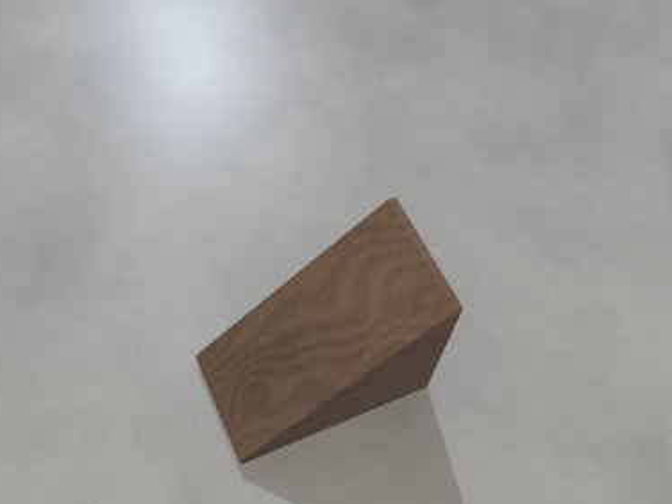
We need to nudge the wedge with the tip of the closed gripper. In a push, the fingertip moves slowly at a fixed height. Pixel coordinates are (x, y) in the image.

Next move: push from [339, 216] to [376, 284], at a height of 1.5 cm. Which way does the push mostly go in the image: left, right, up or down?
down

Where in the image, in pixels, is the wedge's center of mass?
[341, 337]

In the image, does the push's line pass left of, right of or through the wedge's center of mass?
Right of it

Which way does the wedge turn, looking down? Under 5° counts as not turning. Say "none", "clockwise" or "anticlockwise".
clockwise
